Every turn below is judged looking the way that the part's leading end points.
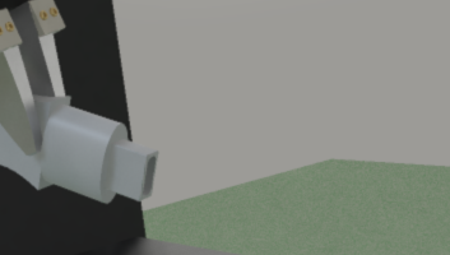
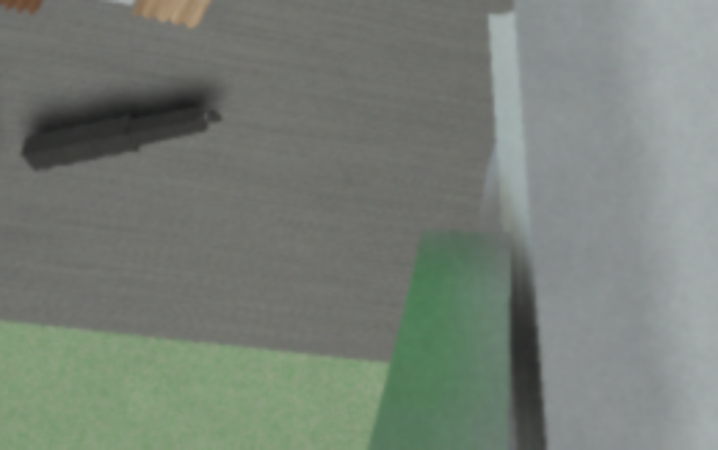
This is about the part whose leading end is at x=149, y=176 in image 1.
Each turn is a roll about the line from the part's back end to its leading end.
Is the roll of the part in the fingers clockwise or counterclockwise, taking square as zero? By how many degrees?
counterclockwise, 5 degrees
